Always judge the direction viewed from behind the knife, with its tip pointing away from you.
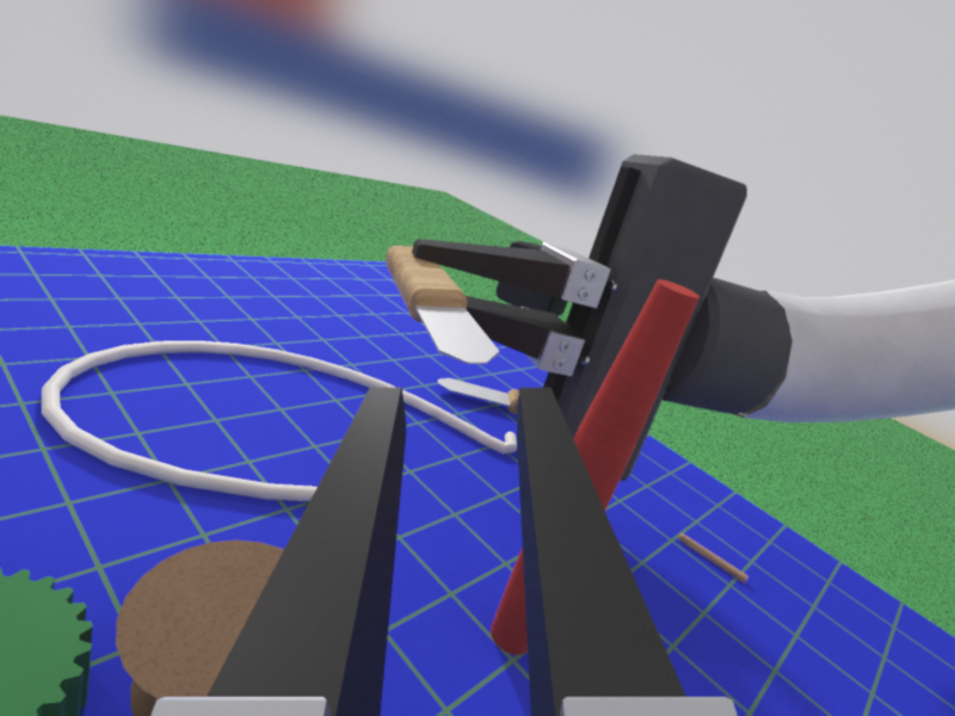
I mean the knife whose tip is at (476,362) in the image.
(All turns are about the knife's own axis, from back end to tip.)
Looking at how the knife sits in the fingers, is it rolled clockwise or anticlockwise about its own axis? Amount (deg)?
clockwise, 10°
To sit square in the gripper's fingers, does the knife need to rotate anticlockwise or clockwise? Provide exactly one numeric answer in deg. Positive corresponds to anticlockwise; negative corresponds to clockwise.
10
